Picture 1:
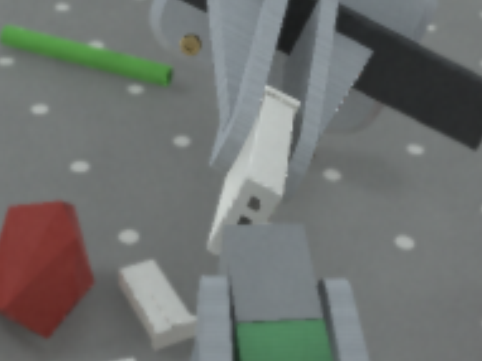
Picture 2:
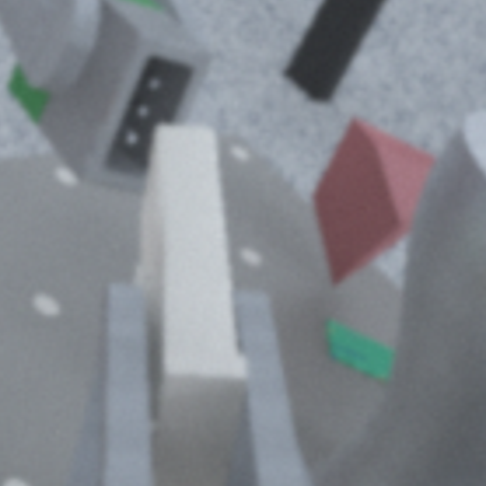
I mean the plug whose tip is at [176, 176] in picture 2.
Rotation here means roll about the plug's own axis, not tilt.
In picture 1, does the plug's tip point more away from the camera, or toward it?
toward
